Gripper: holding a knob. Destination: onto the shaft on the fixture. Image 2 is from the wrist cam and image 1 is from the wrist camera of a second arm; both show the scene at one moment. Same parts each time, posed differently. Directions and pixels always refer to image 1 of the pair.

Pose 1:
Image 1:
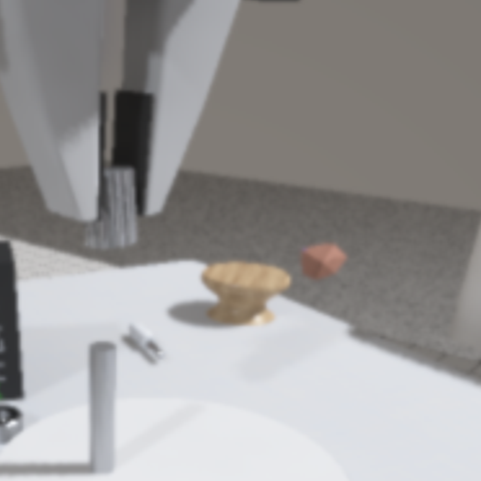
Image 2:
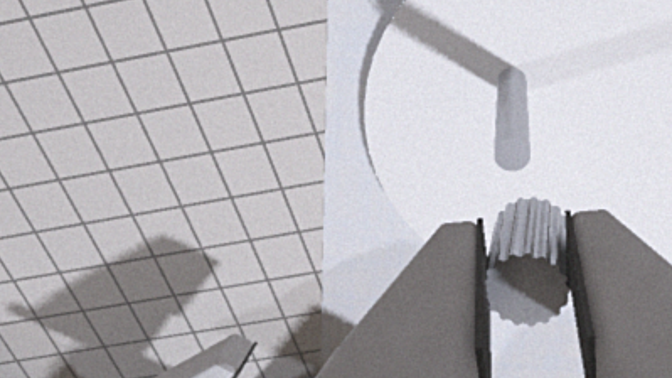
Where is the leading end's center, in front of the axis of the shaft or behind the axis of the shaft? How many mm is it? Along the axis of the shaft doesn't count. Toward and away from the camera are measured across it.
2.6 mm behind
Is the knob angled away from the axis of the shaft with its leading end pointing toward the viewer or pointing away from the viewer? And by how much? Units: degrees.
0 degrees
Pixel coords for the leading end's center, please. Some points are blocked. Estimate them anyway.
[112, 242]

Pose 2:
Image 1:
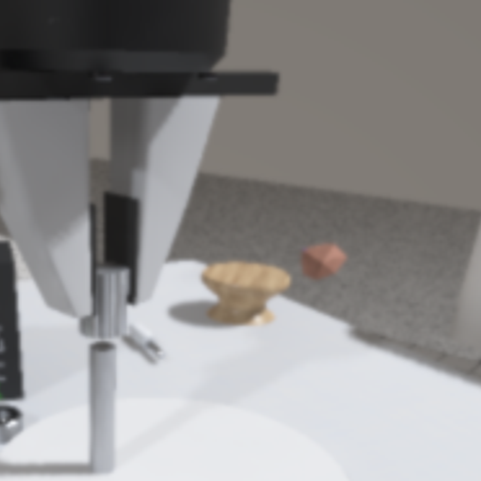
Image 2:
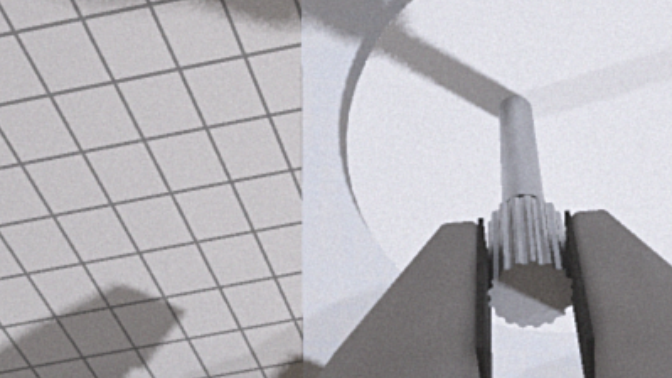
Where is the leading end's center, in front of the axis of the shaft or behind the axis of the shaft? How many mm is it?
0.0 mm
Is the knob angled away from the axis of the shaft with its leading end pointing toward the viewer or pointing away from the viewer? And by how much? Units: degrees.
0 degrees
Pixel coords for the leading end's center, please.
[102, 331]

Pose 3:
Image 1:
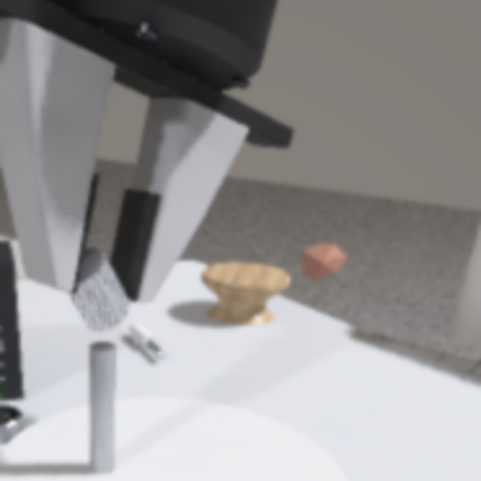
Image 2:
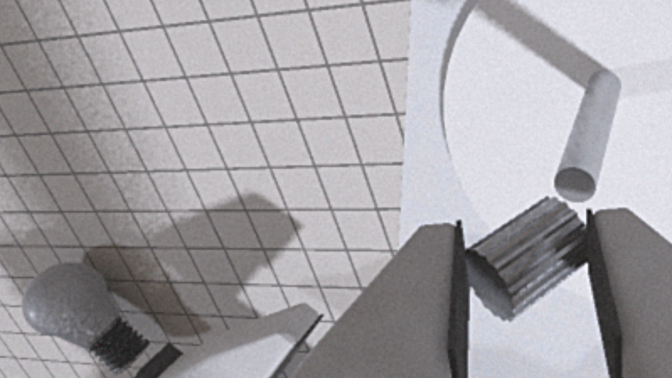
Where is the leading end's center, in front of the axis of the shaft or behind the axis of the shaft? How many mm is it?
2.0 mm in front
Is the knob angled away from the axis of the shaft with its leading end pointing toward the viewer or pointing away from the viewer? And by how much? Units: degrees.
26 degrees away
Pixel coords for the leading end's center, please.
[107, 313]

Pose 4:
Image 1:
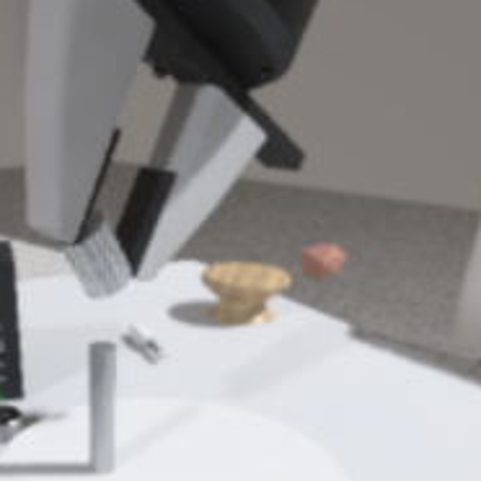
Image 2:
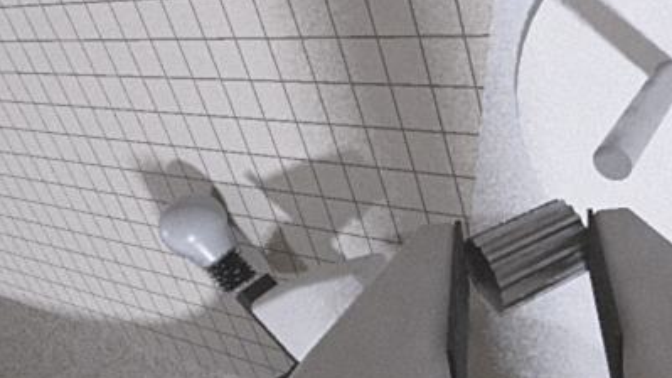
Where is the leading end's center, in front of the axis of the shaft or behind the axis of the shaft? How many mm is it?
3.2 mm in front
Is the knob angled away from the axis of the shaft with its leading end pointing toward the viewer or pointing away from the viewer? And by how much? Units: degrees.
22 degrees away
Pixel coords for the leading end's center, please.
[108, 281]
